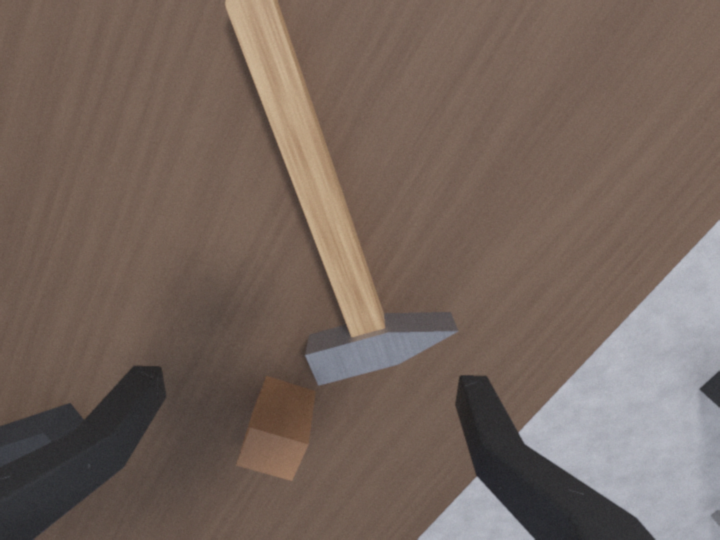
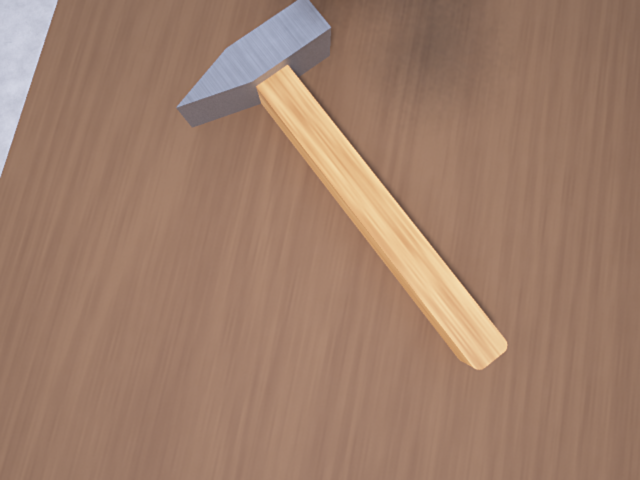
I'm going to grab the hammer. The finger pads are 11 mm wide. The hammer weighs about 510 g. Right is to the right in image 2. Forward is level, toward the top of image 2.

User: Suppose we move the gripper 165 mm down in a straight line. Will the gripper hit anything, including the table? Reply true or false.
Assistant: false
